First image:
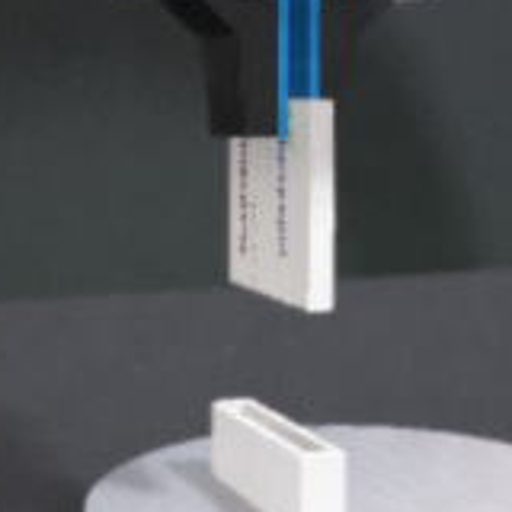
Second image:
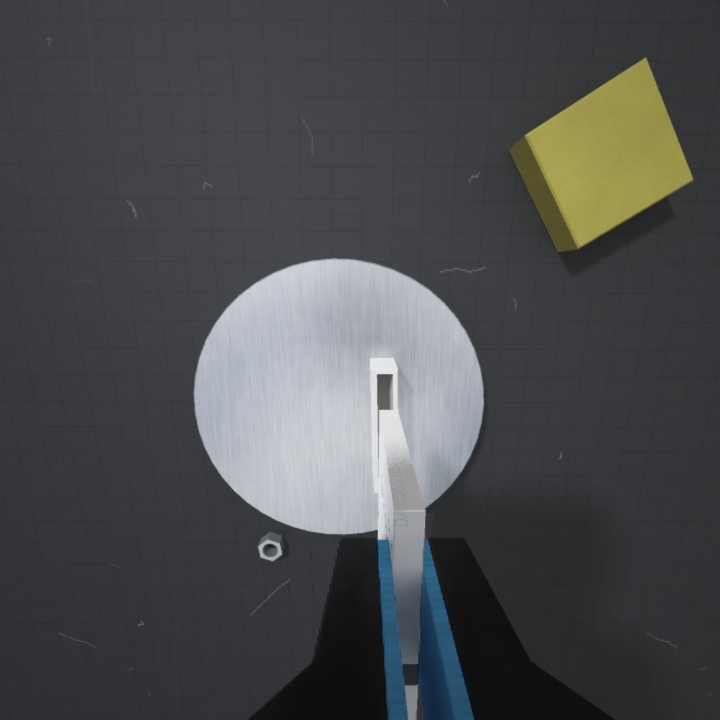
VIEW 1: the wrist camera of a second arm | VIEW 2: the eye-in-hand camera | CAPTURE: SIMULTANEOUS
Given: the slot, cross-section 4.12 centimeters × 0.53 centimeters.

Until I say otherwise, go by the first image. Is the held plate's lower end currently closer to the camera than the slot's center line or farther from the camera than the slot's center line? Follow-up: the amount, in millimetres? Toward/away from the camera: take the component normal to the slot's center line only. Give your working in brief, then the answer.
The first image: leading end at [277, 294], slot at [273, 425]
The second image: leading end at [387, 483], slot at [385, 433]
Let g be the gap along the axis, d the offset away from the first image's camera, and s the offset to the right in the first image
s ≈ 0.9 mm
In the first image it looks 25.8 mm out along the axis: 0.96 g + 0.26 d = 25.8
In the second image it looks 12.3 mm out along the axis: 0.43 g + 0.76 d - 0.49 s = 12.3
Solving: g = 26.4 mm, d = 1.8 mm
Answer: farther, 1.8 mm
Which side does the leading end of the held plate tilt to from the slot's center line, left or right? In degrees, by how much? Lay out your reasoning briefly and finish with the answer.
Leading end at [277, 294]
20 mm back along its center line: [277, 193]
If it were straight, that would be at [277, 193]
The difference has a component of 0.1 px right
At about 5.13 px/mm, that's 0.1 / 5.13 = 0.0 mm
Its rear end leans asin(0.0 / 20) = 0° that way
Answer: 0°
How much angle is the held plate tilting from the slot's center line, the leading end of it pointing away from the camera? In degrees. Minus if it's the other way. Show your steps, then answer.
If it were straight, the held plate would be seen about 81° from end-on
It's seen about 81° from end-on
Its rear end leans 81 - 81 = 0°
Answer: 0
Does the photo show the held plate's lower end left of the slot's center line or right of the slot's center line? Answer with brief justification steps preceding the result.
Leading end at [277, 294], slot at [273, 425]
Gap along the axis ≈ 26.2 mm
Pushed straight in, it lands at [277, 422]
Its miss has a component of 4.3 px right
Scale that way ≈ 4.98 px/mm
Offset = 4.3 / 4.98 = 0.9 mm
Answer: right
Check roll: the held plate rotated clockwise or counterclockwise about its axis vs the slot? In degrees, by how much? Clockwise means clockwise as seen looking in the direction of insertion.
clockwise, 2°
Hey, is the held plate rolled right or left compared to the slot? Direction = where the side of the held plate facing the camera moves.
left
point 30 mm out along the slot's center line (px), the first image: [273, 276]
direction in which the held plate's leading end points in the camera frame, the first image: [0.00, 0.98, 0.17]
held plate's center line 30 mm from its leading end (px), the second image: [400, 584]
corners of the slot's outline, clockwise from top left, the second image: [376, 374], [393, 373], [394, 489], [378, 489]
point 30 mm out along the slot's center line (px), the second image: [394, 487]
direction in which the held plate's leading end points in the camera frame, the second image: [0.00, -0.21, 0.98]
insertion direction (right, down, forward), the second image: [0.00, -0.20, 0.98]
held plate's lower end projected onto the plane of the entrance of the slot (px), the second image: [381, 437]
